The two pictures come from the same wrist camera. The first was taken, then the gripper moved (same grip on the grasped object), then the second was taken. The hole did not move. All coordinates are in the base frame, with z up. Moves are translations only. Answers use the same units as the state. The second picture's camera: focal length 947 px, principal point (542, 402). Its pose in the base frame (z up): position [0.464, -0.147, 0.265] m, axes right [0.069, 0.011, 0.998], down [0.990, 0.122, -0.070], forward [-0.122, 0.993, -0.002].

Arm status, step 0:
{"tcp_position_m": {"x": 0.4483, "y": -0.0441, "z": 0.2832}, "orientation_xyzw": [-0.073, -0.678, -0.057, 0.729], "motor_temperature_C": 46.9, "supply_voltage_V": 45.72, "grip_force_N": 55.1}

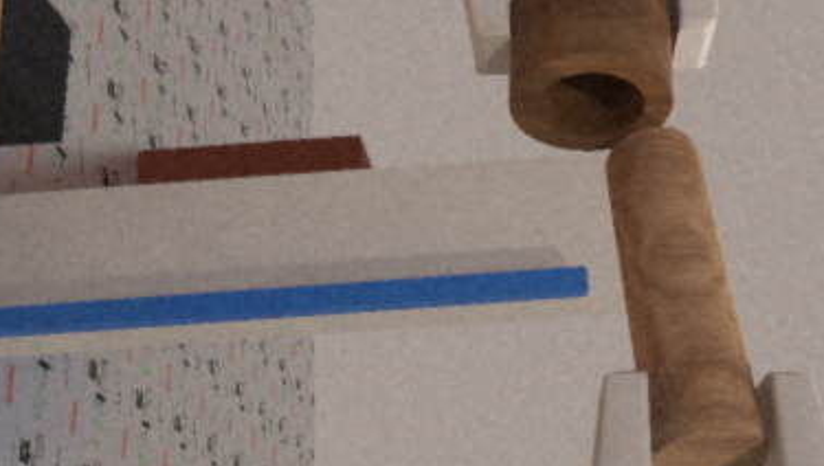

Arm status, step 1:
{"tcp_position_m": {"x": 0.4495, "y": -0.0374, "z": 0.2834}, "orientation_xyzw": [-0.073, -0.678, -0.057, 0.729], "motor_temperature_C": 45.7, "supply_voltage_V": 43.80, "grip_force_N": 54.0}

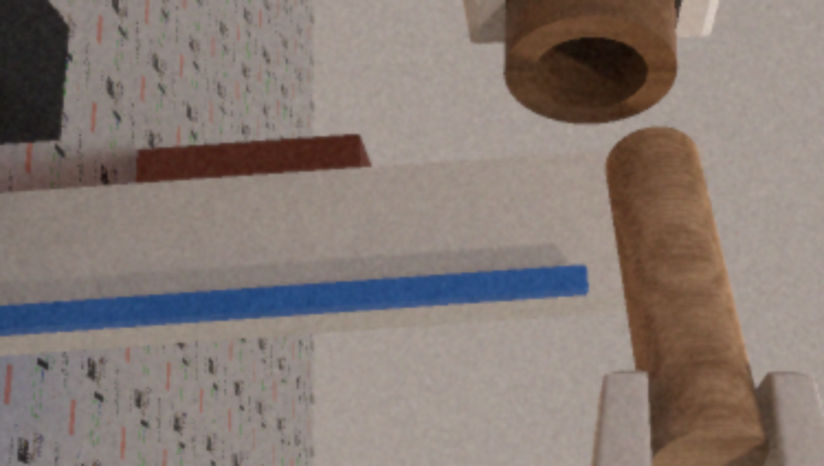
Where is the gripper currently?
{"x": 0.4495, "y": -0.0374, "z": 0.2834}
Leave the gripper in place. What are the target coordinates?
{"x": 0.4495, "y": -0.0374, "z": 0.2834}
